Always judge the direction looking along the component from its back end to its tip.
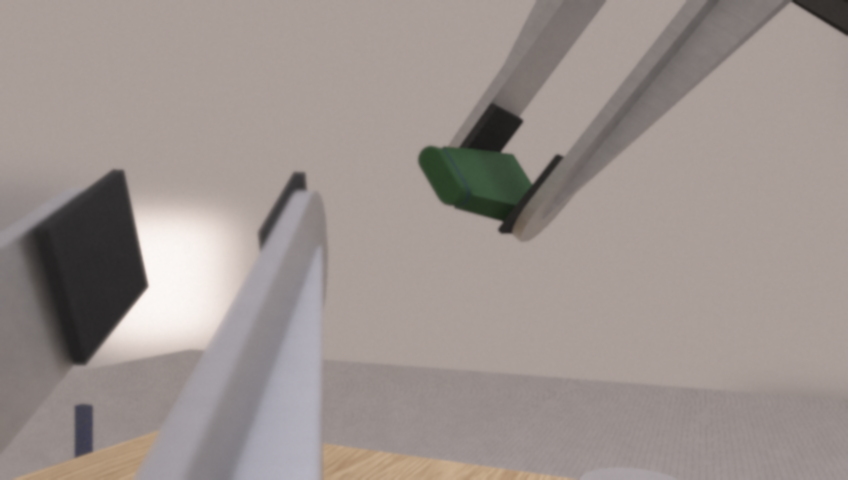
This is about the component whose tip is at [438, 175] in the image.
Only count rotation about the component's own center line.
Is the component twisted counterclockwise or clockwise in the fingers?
counterclockwise
